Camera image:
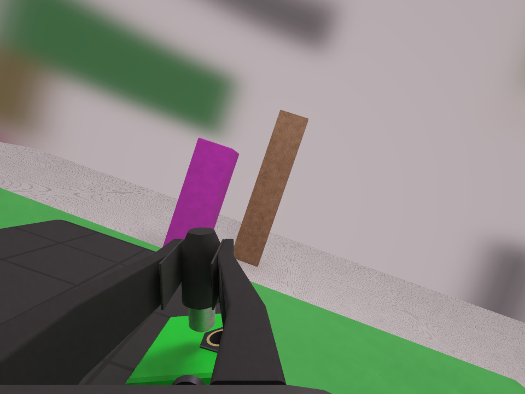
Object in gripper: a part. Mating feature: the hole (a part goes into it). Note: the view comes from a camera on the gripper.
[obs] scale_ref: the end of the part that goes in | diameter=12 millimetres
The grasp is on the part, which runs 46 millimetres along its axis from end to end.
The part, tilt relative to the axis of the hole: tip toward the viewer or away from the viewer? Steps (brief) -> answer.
Tip at [201, 326]
30 mm back along its center line: [201, 265]
If it were straight, that would be at [196, 263]
The difference has a component of 2.4 px toward the viewer
At about 0.58 px/mm, that's 2.4 / 0.58 = 4.1 mm
Its rear end leans asin(4.1 / 30) = 8° that way, so its tip points away from the viewer
Answer: away
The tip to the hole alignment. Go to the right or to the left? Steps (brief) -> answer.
Tip at [201, 326], hole at [222, 337]
Gap along the axis ≈ 7.2 mm
Pushed straight in, it lands at [203, 341]
Its miss has a component of 19.6 px to the left
Scale that way ≈ 2.18 px/mm
Offset = 19.6 / 2.18 = 9.0 mm
Answer: right
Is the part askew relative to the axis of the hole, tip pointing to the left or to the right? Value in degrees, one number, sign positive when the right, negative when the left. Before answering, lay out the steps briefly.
Tip at [201, 326]
30 mm back along its center line: [201, 265]
If it were straight, that would be at [196, 263]
The difference has a component of 4.9 px to the right
At about 2.27 px/mm, that's 4.9 / 2.27 = 2.2 mm
Its rear end leans asin(2.2 / 30) = 4° that way, so its tip points to the left
Answer: -4
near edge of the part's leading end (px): [202, 332]
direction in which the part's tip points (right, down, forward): [-0.03, 0.99, 0.17]
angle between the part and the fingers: 89°
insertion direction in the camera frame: [0.07, 1.00, 0.05]
